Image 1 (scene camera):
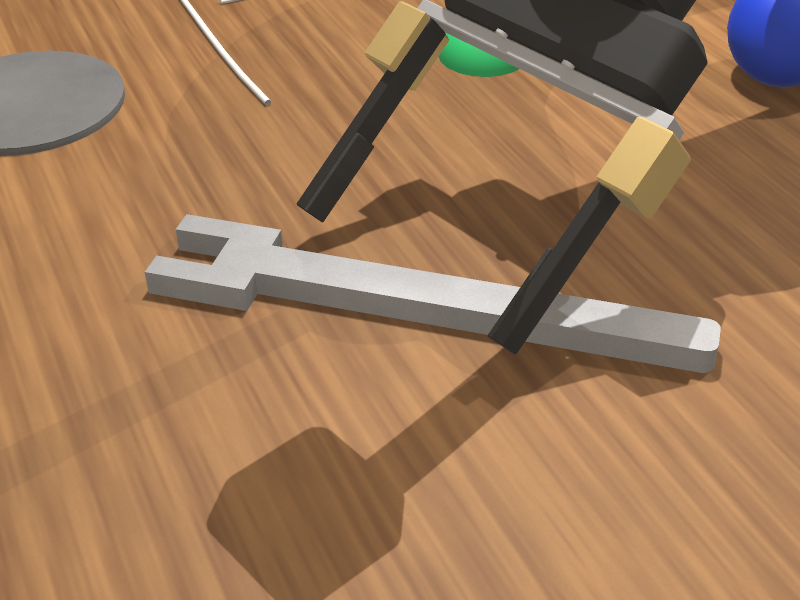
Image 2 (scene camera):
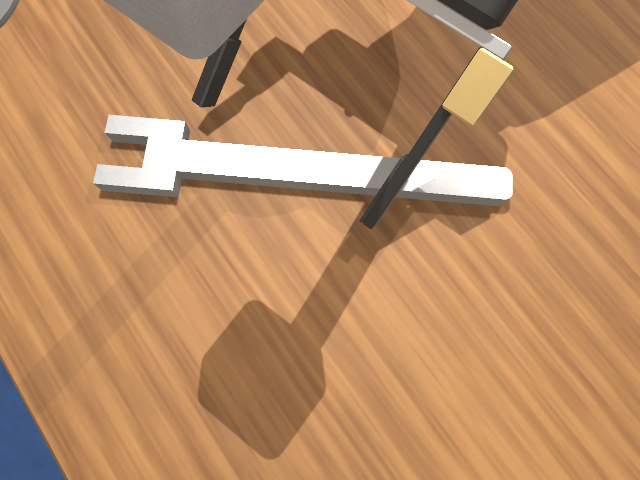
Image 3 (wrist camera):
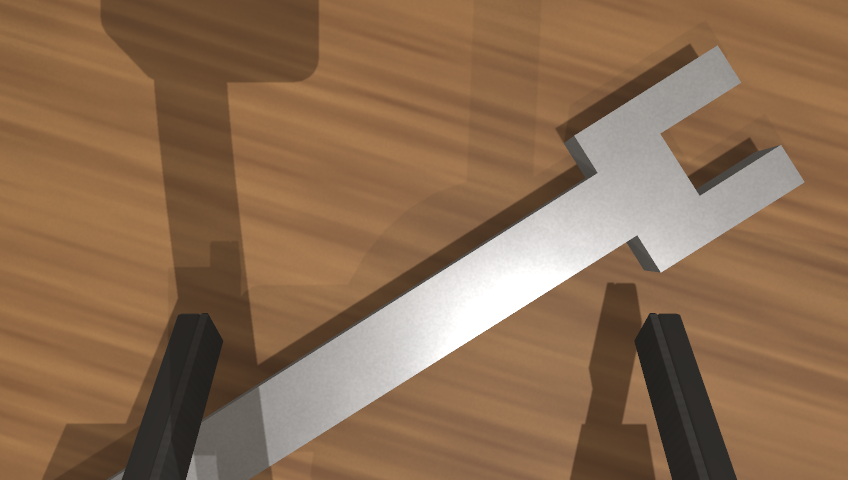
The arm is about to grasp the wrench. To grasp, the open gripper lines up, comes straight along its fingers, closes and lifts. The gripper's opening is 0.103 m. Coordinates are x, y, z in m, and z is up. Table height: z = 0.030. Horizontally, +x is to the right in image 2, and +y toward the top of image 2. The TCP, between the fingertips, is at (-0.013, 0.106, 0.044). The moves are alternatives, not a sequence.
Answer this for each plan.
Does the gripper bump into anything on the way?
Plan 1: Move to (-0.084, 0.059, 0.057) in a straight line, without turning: No
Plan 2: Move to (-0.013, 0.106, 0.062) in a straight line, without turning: No
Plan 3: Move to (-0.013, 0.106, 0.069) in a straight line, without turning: No
